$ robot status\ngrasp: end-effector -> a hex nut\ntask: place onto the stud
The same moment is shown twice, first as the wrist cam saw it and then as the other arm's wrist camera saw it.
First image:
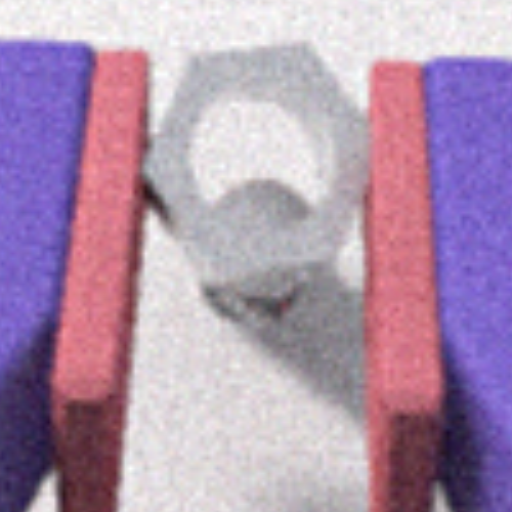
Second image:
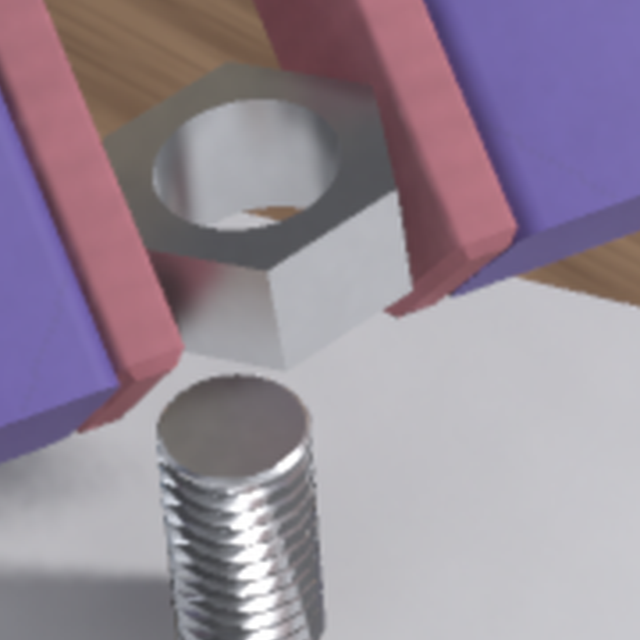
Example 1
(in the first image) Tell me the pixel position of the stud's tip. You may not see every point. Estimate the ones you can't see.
(261, 236)
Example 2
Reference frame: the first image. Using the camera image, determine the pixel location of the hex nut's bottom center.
(249, 171)
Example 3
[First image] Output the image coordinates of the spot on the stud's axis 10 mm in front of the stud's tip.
(274, 200)
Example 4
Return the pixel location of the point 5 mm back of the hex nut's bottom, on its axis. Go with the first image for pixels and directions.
(263, 154)
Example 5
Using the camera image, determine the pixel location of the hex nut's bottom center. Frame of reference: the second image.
(267, 270)
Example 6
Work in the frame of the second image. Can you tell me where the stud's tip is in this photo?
(232, 425)
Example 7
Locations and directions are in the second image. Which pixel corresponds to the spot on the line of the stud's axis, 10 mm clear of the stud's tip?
(216, 228)
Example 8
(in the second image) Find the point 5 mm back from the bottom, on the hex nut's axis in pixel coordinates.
(247, 165)
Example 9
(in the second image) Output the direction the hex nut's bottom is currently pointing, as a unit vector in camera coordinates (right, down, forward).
[0.18, 0.66, 0.73]
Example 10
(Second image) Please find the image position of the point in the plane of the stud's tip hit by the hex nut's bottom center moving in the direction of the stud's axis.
(279, 439)
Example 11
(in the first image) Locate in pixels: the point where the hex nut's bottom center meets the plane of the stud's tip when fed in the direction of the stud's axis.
(239, 204)
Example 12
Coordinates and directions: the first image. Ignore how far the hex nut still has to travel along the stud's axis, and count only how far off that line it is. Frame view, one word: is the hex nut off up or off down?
up
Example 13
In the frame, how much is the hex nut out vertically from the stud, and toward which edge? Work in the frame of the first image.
2 mm, toward the top edge
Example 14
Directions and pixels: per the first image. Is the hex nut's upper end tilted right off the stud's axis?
yes
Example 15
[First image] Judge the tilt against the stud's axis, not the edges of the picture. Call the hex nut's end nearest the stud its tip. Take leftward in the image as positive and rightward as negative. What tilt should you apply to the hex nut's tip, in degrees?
-4.2°
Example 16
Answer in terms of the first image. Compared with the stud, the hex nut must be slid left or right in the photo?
Right
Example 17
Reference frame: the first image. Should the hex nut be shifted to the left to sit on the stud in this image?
No
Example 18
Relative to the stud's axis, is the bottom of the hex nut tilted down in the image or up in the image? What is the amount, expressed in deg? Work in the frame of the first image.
up, 2.4°
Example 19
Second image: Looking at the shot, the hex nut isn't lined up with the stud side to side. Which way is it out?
Right
